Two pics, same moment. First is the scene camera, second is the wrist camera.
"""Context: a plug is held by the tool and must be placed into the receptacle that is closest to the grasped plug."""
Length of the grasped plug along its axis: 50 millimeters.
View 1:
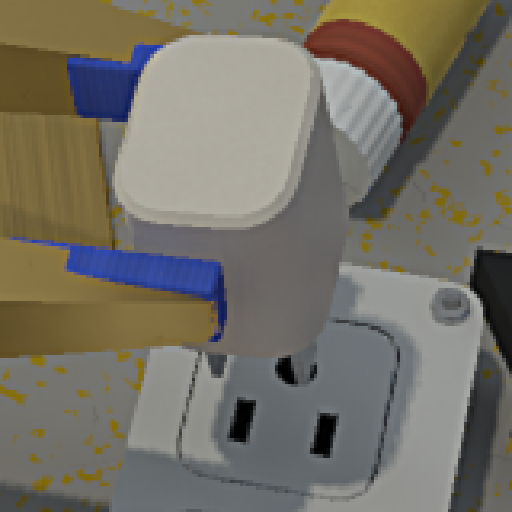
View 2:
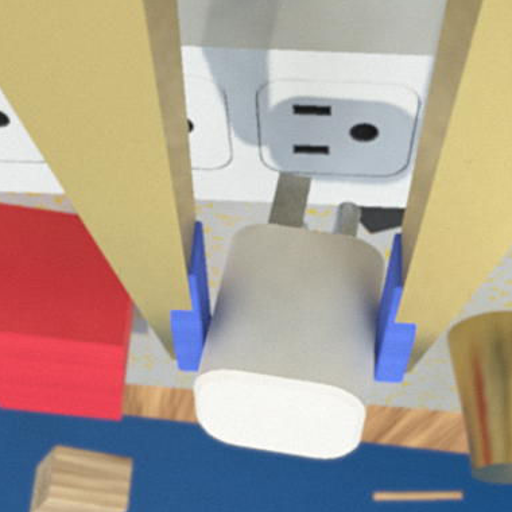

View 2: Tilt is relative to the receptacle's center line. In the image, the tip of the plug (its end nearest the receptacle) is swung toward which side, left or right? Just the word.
right
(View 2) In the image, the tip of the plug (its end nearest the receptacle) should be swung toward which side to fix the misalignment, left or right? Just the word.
left
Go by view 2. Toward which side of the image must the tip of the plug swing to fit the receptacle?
Left
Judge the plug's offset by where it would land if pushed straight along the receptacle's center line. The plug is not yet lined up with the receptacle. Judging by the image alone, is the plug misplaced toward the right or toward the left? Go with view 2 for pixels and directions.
Toward the left
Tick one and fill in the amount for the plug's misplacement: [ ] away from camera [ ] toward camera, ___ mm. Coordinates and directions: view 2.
Toward camera, 3 mm
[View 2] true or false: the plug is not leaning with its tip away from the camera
false
